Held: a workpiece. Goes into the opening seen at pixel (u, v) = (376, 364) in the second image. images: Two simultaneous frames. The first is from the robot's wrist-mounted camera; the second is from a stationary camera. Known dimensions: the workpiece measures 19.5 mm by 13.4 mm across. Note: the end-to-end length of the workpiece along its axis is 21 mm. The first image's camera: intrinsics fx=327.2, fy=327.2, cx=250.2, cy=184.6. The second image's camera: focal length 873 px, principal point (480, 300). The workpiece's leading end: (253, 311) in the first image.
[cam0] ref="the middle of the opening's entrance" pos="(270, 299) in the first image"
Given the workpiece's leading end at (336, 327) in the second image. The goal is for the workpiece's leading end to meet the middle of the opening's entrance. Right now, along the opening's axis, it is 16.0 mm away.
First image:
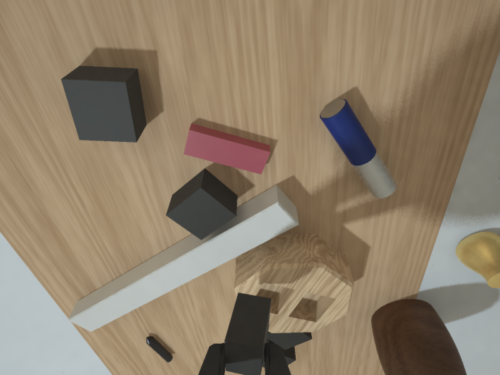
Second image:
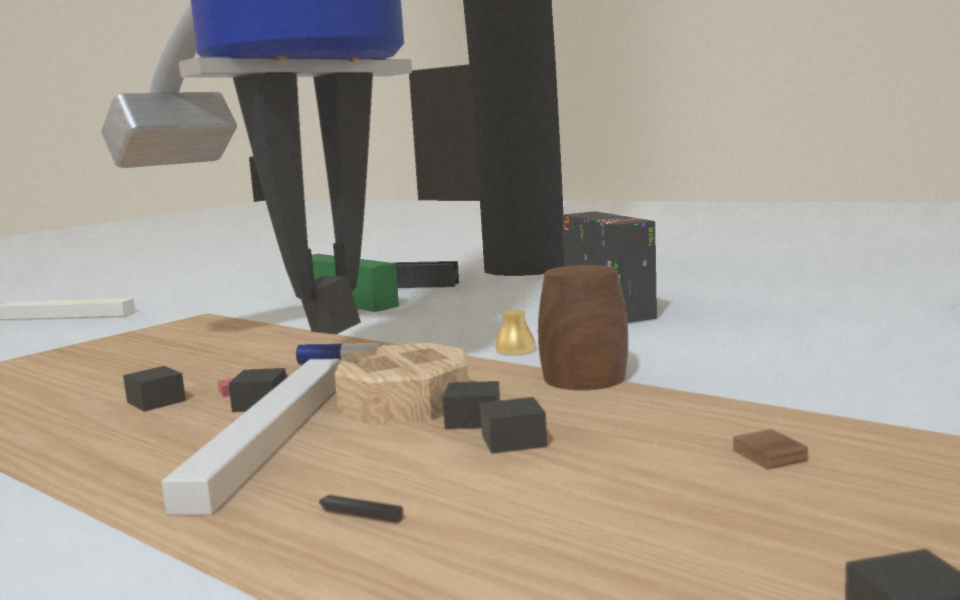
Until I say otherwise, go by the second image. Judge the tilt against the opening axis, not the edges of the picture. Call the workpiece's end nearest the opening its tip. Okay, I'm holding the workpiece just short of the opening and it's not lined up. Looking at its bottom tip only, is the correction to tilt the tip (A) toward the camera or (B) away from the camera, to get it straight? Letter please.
A

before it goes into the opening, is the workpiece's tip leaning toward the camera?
no

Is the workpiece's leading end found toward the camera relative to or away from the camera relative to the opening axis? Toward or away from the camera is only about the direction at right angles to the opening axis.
away

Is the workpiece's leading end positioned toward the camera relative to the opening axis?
no

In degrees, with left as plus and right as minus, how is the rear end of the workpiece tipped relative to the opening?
+12°

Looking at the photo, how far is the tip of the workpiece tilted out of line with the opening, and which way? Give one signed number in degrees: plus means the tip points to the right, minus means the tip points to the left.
12°

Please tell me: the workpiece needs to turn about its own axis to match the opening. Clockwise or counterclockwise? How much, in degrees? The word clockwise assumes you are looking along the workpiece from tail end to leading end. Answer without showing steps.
clockwise, 18°
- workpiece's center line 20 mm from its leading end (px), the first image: (243, 357)
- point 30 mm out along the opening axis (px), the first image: (274, 364)
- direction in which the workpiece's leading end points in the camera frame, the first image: [0.19, -0.52, 0.83]
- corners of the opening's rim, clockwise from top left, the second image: (351, 361), (385, 355), (402, 366), (367, 373)
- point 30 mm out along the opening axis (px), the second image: (370, 295)
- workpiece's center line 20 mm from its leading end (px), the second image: (322, 283)
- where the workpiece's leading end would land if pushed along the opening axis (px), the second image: (339, 363)
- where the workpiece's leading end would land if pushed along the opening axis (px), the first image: (253, 278)
